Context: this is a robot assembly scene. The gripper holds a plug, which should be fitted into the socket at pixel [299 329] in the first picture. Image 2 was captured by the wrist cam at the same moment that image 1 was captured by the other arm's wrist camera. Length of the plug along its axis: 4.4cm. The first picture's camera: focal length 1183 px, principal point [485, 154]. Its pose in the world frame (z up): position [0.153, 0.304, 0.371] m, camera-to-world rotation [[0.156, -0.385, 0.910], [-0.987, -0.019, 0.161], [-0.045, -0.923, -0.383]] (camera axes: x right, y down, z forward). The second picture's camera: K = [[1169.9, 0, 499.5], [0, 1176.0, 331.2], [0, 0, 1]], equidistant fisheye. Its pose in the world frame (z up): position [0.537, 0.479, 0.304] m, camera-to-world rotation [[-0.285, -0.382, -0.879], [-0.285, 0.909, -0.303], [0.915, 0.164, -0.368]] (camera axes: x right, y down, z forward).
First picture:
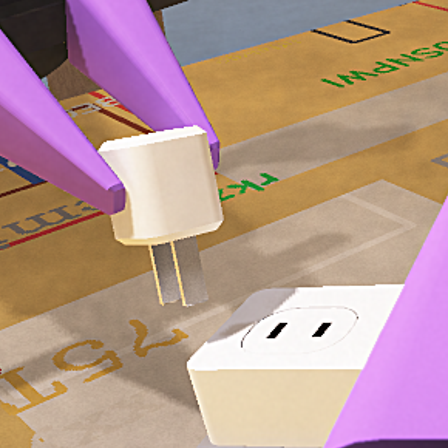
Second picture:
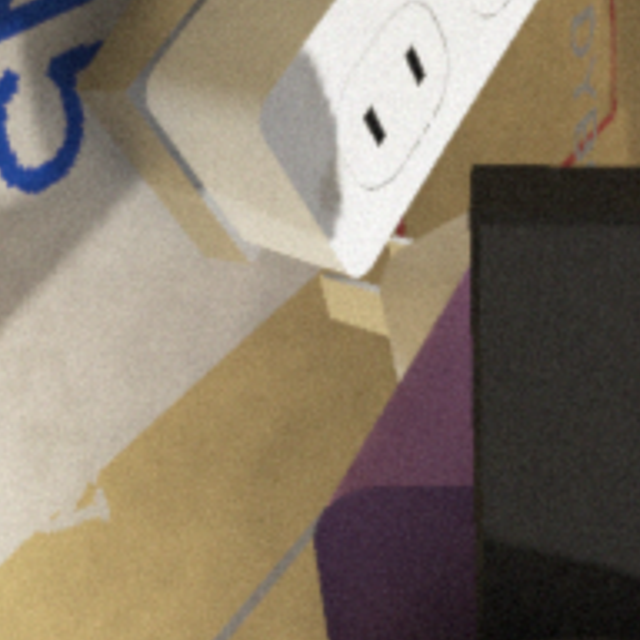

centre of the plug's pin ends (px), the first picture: [184, 302]
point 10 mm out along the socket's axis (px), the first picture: [290, 294]
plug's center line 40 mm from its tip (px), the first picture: [153, 149]
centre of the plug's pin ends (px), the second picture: [361, 275]
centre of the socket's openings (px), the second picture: [395, 95]
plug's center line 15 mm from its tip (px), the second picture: [435, 296]
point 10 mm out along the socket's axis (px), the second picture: [450, 108]
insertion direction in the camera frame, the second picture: [-0.86, -0.28, 0.42]
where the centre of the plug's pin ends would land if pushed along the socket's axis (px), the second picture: [305, 257]
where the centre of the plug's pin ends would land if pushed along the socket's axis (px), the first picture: [194, 337]

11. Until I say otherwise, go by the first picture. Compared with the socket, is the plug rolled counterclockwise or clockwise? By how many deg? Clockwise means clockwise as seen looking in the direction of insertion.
clockwise, 29°

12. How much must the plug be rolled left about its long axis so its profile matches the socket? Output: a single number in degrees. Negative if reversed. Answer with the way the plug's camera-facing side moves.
-29

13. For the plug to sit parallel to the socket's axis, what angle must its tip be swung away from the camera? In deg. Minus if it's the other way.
15

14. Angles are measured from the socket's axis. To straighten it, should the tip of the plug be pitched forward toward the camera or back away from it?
The tip should be pitched back away from the camera.

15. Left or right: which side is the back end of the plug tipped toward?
Right

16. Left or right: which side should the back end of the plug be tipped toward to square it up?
Left

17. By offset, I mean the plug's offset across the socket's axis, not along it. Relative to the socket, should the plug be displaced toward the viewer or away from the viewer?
Toward the viewer

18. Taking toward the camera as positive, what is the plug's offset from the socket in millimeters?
-14.0 mm

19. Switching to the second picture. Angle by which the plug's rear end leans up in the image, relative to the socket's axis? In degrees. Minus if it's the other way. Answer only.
3

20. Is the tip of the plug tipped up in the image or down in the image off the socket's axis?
down

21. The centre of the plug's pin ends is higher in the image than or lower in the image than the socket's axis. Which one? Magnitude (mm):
lower, 26.7 mm

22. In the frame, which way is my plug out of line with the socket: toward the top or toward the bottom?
bottom
